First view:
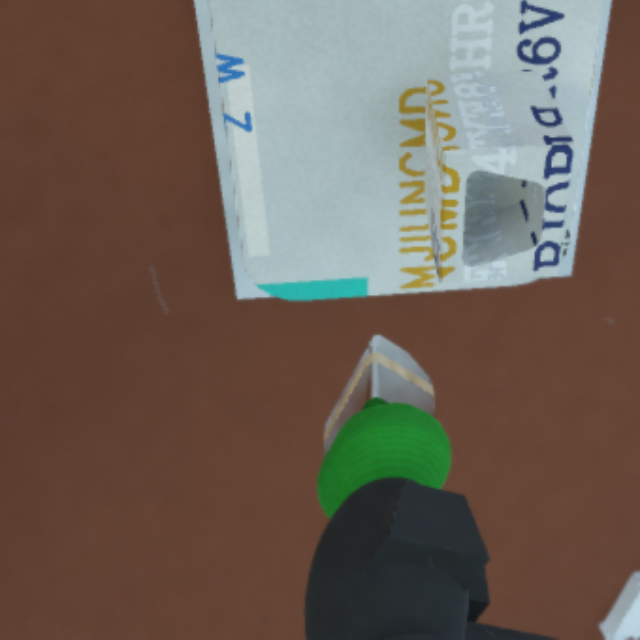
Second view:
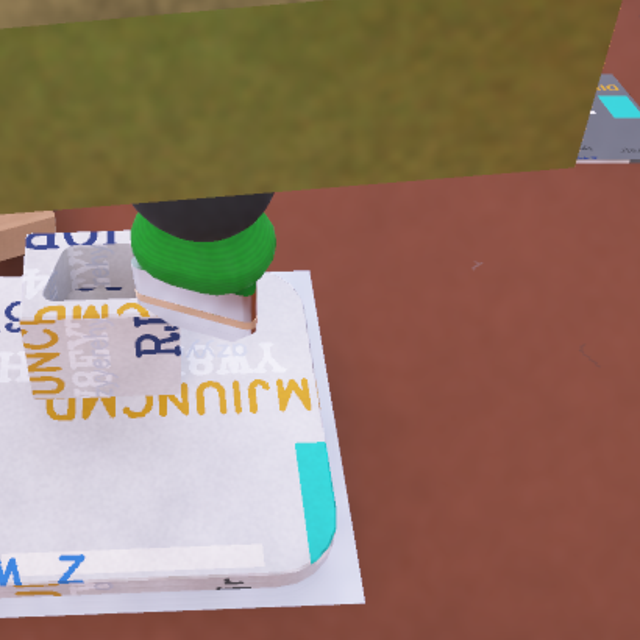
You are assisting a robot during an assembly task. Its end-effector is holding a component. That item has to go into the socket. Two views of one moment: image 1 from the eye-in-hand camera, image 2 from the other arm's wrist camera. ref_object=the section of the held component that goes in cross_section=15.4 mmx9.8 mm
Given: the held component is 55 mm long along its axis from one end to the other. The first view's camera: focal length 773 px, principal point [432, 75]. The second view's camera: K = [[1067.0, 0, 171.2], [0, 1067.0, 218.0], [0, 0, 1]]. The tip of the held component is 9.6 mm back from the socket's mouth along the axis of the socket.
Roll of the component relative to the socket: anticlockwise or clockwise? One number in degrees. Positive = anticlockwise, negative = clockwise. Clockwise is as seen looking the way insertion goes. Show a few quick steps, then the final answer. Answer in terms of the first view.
Across its leading end, its midline runs from [360, 359] to [402, 371]
Matched to the socket, that would run from [358, 366] to [404, 364]
So it's rolled about 24° clockwise
=> -24

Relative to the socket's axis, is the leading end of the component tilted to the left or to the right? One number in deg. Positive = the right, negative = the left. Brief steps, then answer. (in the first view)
Leading end at [381, 365]
20 mm back along its center line: [384, 512]
If it were straight, that would be at [392, 520]
The difference has a component of 6.0 px to the left
At about 9.57 px/mm, that's 6.0 / 9.57 = 0.6 mm
Its rear end leans asin(0.6 / 20) = 2° that way, so its leading end points to the right
=> 2

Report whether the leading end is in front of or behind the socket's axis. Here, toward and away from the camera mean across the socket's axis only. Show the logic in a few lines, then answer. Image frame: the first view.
The first view: leading end at [381, 365], socket at [504, 218]
The second view: leading end at [209, 315], socket at [100, 271]
Let g be the gap along the axis, d the offset away from the first view's camera, and s the offset to the right in the first view
s ≈ -18.9 mm
In the first view it looks 13.3 mm out along the axis: 0.67 g + 0.74 d + 0.1 s = 13.3
In the second view it looks 13.3 mm across the axis (right is positive): 1.0 d - 0.07 s = 13.3
Solving: g = 9.4 mm, d = 12.0 mm
=> Behind

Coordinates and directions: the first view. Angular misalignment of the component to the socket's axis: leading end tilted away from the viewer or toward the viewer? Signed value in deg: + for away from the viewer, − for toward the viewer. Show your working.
If it were straight, the component would be seen about 50° from end-on
It's seen about 46° from end-on
Its rear end leans 50 - 46 = 4° toward the viewer, so its leading end points away from the viewer
=> 4
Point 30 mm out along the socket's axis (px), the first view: [563, 418]
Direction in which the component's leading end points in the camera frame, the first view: [-0.07, -0.43, 0.90]
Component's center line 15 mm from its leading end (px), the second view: [202, 238]
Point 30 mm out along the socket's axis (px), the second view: [85, 110]
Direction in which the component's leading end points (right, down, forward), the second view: [0.08, 0.67, 0.74]
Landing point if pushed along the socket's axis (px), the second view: [208, 361]
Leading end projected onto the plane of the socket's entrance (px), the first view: [377, 308]

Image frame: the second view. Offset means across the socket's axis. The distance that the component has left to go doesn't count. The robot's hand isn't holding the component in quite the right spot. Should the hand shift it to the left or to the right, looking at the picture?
It should shift it to the left.
